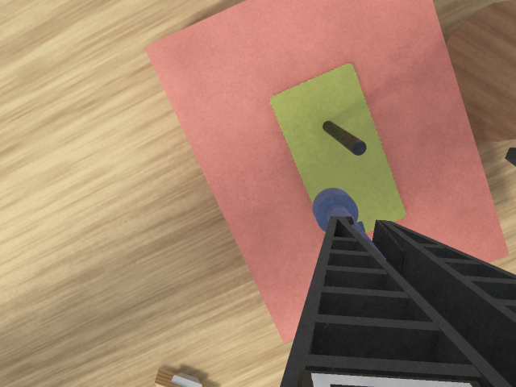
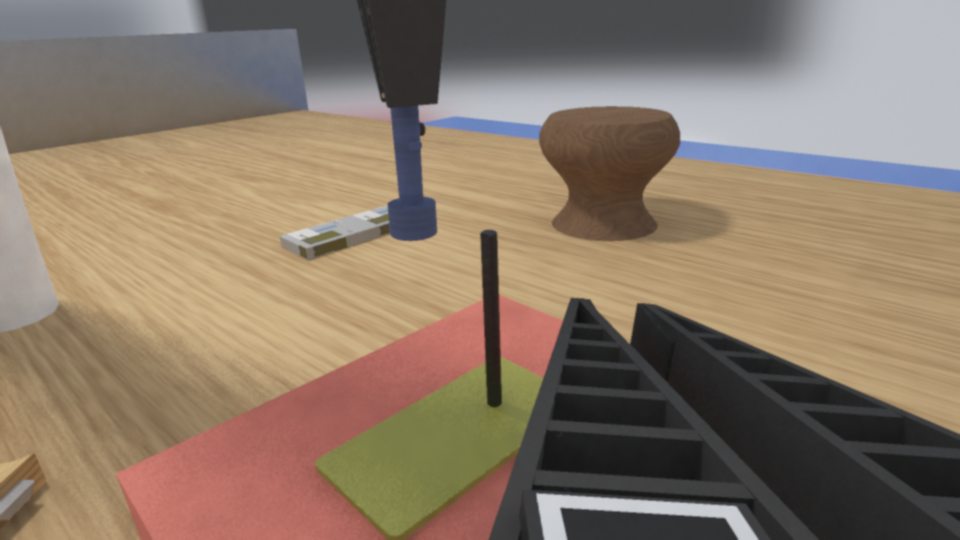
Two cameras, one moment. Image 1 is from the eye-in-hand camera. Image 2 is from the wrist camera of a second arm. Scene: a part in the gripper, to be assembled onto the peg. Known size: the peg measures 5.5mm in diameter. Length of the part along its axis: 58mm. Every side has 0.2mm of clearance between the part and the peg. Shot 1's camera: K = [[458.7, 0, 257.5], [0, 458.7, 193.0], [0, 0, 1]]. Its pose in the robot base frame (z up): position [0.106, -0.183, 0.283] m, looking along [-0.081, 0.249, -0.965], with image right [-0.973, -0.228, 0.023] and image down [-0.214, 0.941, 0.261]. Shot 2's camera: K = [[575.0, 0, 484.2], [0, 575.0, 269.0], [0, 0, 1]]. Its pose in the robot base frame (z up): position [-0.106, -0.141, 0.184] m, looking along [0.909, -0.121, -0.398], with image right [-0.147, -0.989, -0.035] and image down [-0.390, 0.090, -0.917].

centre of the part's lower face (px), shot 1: [332, 206]
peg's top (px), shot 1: [359, 148]
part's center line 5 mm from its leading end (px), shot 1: [334, 210]
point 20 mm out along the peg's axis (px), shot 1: [374, 158]
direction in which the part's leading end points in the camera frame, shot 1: [-0.02, -0.25, 0.97]
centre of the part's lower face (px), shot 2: [413, 233]
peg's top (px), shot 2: [488, 231]
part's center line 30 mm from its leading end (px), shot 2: [406, 136]
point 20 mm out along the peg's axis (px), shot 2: [486, 168]
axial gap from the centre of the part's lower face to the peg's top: 0.2 mm
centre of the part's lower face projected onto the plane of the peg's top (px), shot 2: [414, 234]
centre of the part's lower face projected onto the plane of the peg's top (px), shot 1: [332, 206]
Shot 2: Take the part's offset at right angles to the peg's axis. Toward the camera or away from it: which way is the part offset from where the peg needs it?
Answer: Away
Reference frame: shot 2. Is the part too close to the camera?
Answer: No.
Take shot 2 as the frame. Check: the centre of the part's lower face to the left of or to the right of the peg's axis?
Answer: left
